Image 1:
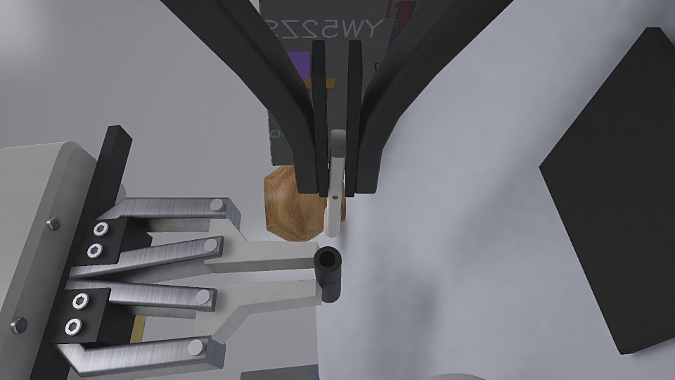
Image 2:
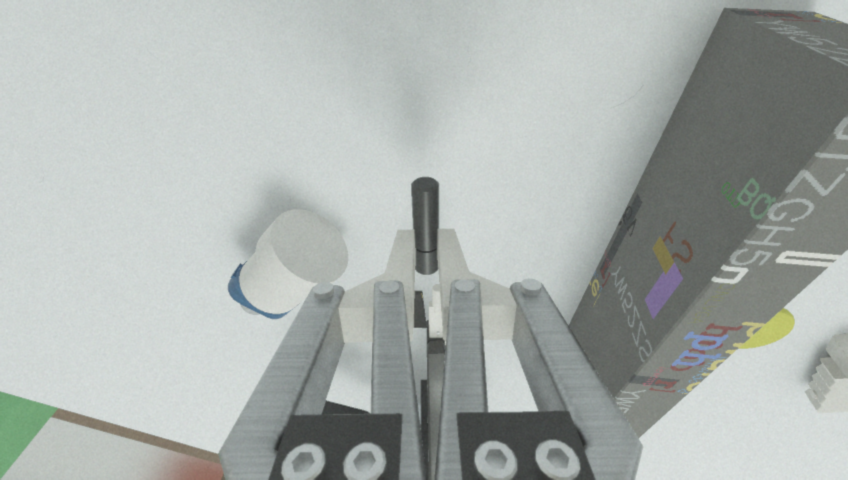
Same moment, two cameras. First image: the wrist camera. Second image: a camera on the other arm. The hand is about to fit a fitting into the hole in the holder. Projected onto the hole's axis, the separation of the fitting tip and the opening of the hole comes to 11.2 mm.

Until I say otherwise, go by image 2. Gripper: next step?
Swing the fitting's rear end 3 degrees nearer to the camera, pivoting on its tip. Move the fitting 4 mm to the left and 1 mm nearer to the camera. Then slide it straight in.
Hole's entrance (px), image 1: (327, 258)
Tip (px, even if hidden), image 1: (331, 231)
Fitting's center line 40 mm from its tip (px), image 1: (337, 150)
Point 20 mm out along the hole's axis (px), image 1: (326, 231)
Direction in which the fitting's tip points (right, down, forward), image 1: [-0.04, 0.50, 0.87]
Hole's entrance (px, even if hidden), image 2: (426, 267)
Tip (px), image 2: (437, 287)
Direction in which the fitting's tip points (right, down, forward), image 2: [-0.02, -0.76, -0.65]
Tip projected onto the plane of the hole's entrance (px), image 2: (438, 264)
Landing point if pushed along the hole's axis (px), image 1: (331, 246)
